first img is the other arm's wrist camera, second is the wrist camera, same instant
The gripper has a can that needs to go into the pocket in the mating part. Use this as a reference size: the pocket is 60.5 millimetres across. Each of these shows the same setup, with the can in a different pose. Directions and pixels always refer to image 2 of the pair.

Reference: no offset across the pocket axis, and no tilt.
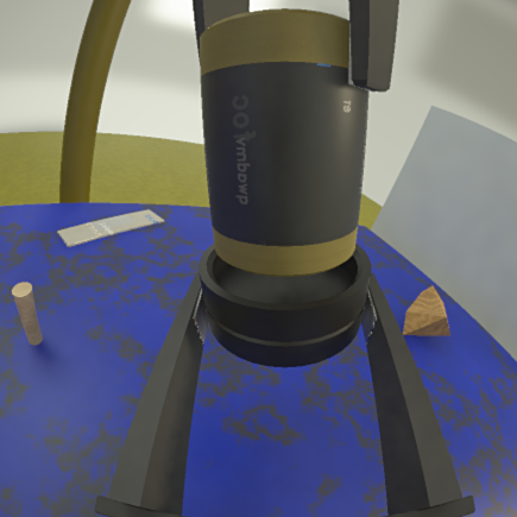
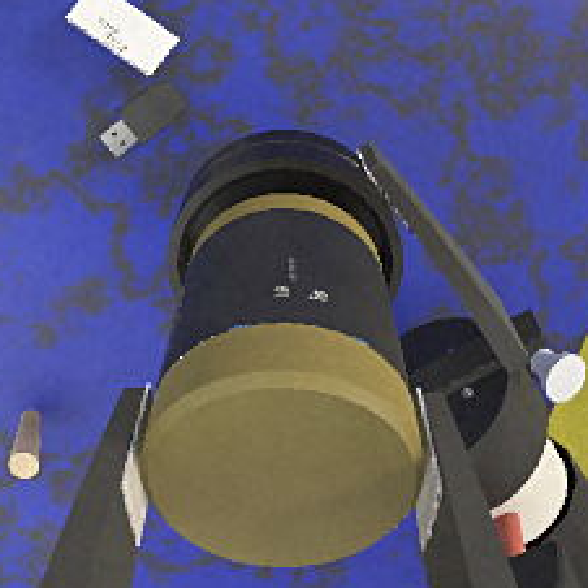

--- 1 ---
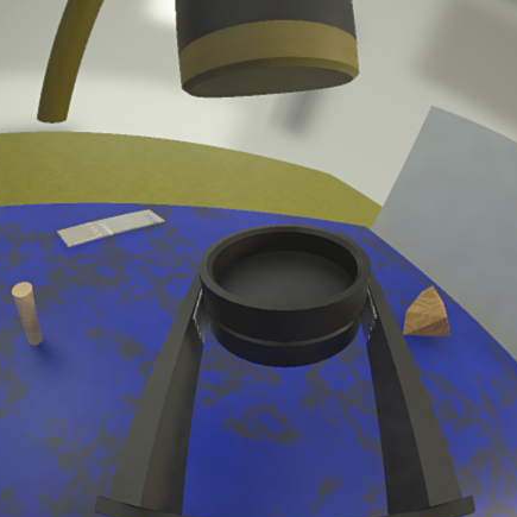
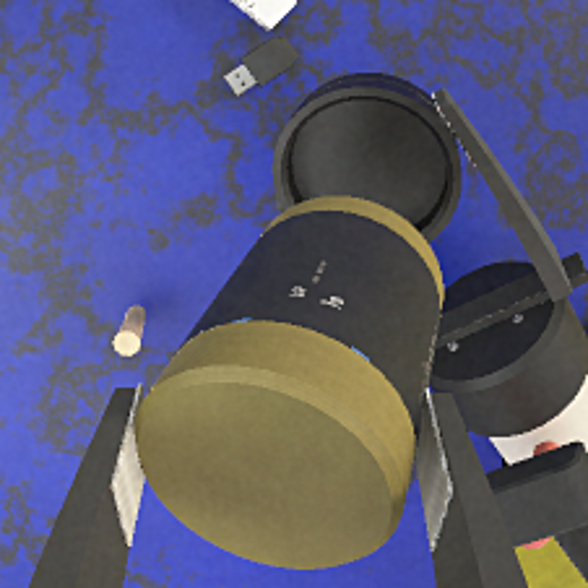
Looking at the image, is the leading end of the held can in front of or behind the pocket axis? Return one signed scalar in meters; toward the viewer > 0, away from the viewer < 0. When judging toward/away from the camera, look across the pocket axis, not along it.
-0.007
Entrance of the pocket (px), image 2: (366, 178)
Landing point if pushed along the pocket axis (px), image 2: (365, 196)

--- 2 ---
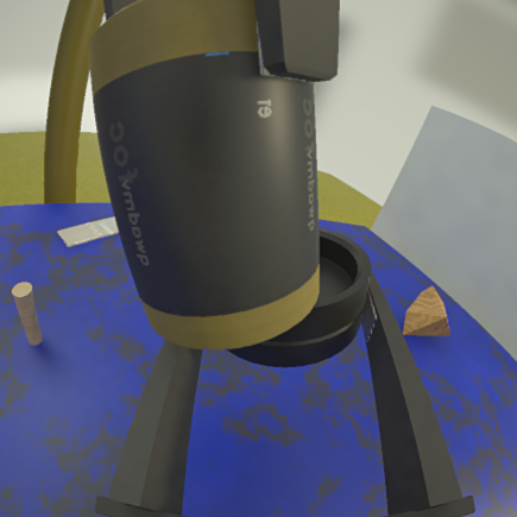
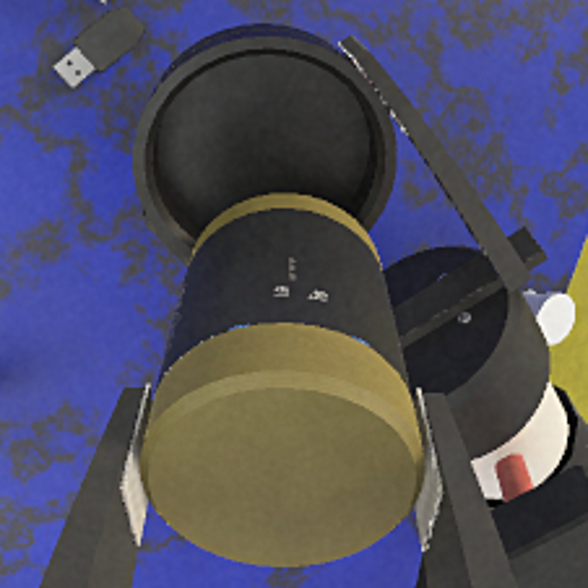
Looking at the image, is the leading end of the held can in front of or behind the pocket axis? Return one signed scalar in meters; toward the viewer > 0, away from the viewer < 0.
-0.035
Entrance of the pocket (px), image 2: (266, 166)
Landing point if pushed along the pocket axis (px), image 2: (284, 275)

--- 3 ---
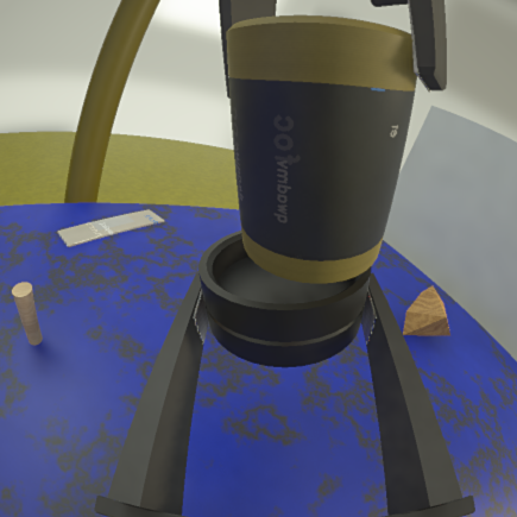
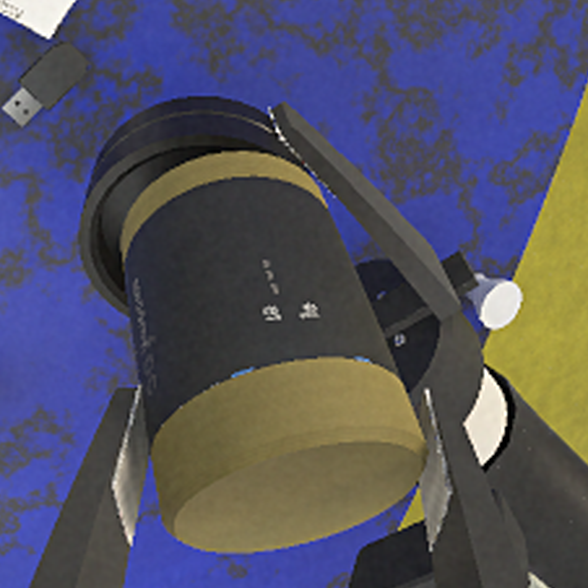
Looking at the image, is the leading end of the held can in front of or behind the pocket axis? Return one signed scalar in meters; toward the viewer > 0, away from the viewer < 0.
0.009
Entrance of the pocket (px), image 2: (201, 245)
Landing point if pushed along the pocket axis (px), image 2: (223, 217)

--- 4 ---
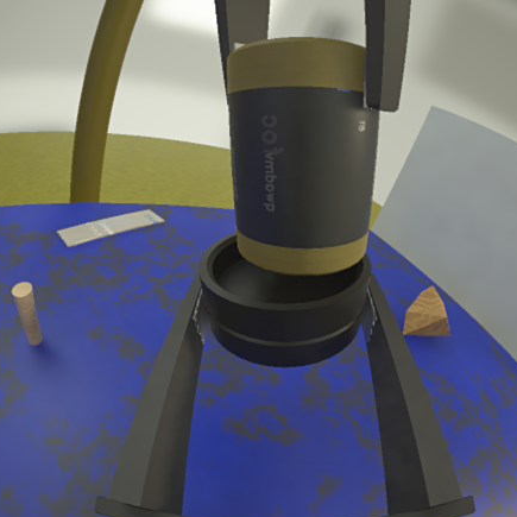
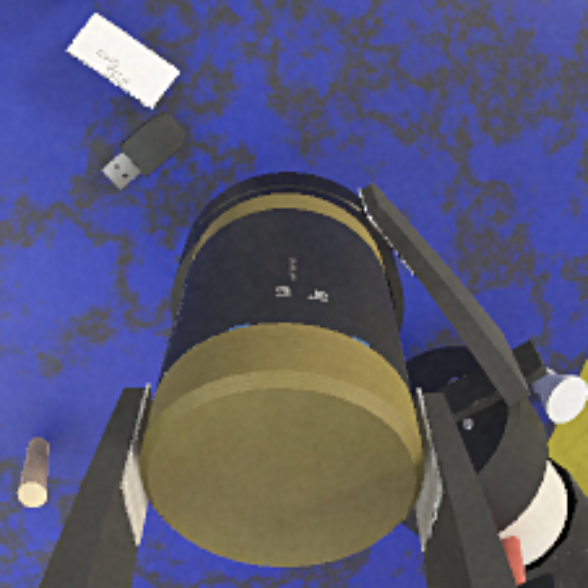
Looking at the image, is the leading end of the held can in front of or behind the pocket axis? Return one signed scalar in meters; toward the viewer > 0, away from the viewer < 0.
0.012
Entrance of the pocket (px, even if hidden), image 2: (287, 314)
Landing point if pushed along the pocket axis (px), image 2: (286, 279)
